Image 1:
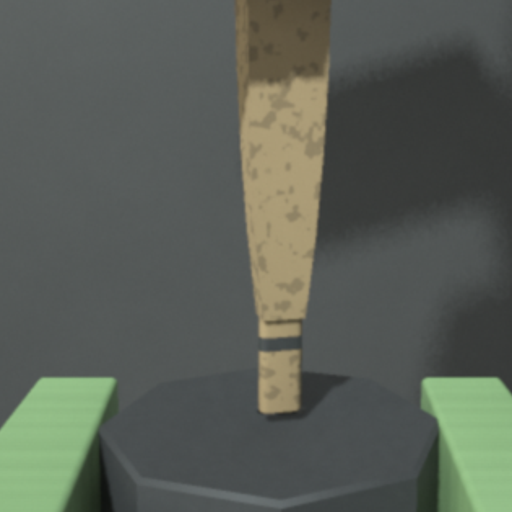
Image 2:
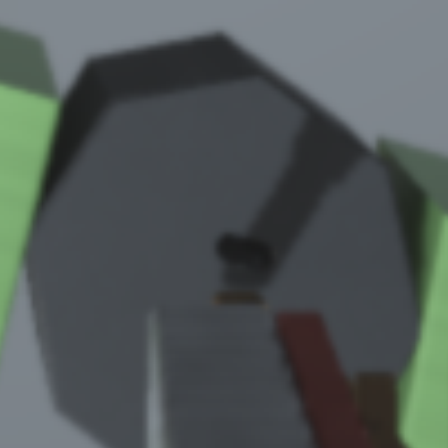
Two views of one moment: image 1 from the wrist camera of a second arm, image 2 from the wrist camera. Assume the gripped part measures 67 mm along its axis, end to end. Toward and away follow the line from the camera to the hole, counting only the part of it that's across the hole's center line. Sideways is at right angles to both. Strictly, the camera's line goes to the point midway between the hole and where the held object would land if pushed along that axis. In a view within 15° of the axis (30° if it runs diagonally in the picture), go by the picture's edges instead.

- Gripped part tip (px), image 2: (237, 301)
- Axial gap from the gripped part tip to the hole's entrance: 1 mm
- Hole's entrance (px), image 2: (245, 251)
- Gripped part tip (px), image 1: (280, 409)
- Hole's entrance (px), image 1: (280, 410)
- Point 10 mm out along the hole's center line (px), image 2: (273, 296)

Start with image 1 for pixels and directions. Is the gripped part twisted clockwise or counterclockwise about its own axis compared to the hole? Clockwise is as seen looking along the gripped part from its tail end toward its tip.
Counterclockwise
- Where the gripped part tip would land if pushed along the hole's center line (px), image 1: (280, 423)
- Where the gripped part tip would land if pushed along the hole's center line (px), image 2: (234, 296)
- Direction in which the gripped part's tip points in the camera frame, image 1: [0.00, 0.99, 0.15]
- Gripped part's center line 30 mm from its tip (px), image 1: (282, 32)

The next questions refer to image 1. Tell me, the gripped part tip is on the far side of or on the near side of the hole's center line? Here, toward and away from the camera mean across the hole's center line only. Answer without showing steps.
Near side

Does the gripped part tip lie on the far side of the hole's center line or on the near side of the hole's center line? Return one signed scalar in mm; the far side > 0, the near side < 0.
-3
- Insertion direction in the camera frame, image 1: [0.00, 0.99, 0.15]
